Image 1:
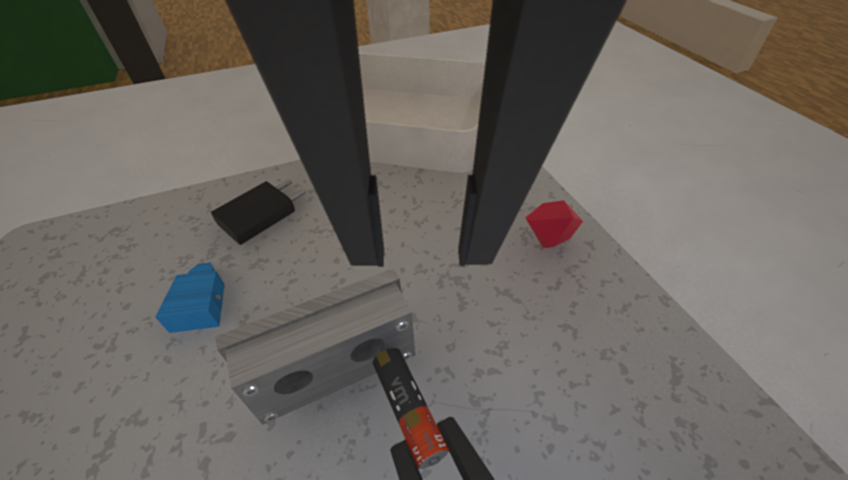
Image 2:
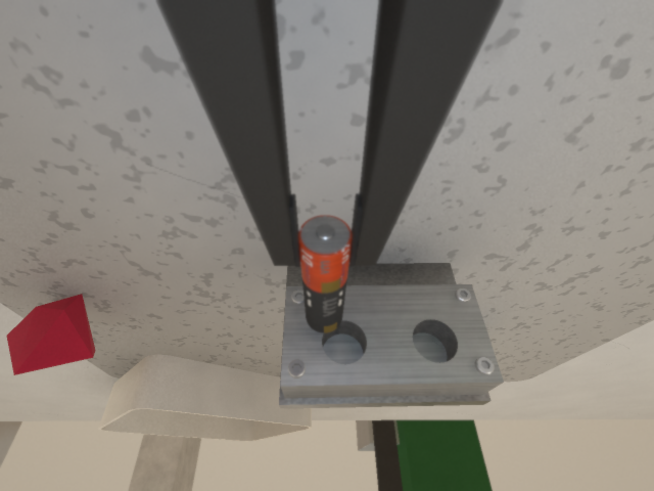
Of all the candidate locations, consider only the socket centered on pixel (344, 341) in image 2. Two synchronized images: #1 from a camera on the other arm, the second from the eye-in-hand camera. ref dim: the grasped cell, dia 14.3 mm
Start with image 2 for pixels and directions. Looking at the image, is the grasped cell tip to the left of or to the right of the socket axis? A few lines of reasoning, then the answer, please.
Tip at x=324, y=315, socket at x=344, y=341
Gap along the axis ≈ 1.6 mm
Pushed straight in, it lands at x=324, y=317
Its miss has a component of 21.9 px left
Scale that way ≈ 2.62 px/mm
Offset = 21.9 / 2.62 = 8.4 mm
=> Left
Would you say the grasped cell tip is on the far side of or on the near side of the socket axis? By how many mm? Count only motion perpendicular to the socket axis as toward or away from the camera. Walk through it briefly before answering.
Image 2: tip at x=324, y=315, socket at x=344, y=341
Image 1: tip at x=386, y=356, socket at x=368, y=350
Let g be the gap along the axis, d the offset away from image 2's camera, and s the offset to the right in image 2
s ≈ -8.4 mm
In image 2 it looks 8.2 mm out along the axis: 0.36 g + 0.93 d + 0.09 s = 8.2
In image 1 it looks 6.5 mm out along the axis: 0.87 g + 0.48 d - 0.09 s = 6.5
Solving: g = 1.6 mm, d = 9.0 mm
=> 9.0 mm to the far side
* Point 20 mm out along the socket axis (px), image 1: x=384, y=388
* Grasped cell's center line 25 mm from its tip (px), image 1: x=408, y=403
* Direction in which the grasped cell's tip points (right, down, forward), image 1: [-0.44, -0.64, 0.63]
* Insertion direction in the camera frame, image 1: [-0.44, -0.64, 0.63]
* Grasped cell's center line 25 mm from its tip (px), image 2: x=324, y=282
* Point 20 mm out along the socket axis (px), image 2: x=347, y=318
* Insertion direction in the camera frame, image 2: [-0.01, 0.60, 0.80]
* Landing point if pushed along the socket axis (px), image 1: x=385, y=354
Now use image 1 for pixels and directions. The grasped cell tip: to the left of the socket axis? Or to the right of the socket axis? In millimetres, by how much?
6.4 mm right
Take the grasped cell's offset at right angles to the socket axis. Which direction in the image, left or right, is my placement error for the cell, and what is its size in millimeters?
Right, 6.4 mm
